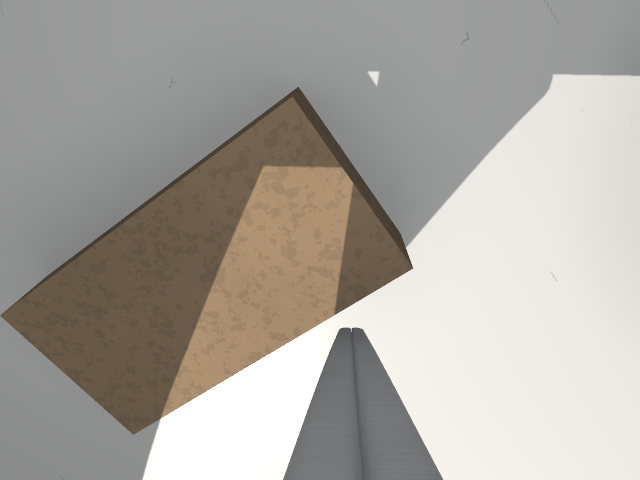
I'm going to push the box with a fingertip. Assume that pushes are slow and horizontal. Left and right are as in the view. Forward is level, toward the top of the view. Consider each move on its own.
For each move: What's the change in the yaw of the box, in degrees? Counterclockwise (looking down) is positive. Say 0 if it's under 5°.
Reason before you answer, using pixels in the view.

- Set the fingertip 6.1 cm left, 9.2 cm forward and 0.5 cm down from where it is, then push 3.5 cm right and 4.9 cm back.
Center of mass: (210, 272)
Path: (153, 61) to (275, 215)
Looking along the push, its line passes 3.1 cm left of the center of mass.
Pushing on the left turns it clockwise.
Answer: -25

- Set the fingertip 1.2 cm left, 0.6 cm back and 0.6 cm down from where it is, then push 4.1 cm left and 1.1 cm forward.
Center of mass: (210, 272)
Path: (318, 336) to (207, 311)
Looking along the push, its line passes 1.8 cm left of the center of mass.
Pushing on the left turns it clockwise.
Answer: -24
